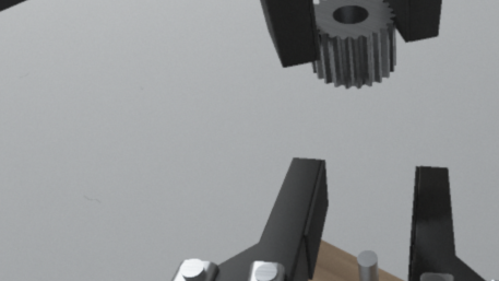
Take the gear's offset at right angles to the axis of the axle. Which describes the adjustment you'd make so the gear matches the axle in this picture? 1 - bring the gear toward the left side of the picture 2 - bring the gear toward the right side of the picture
1
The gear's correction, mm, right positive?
-1 mm
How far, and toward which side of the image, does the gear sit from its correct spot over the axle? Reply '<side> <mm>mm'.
right 1mm
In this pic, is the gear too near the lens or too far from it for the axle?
Too far
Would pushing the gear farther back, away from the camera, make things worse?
Yes
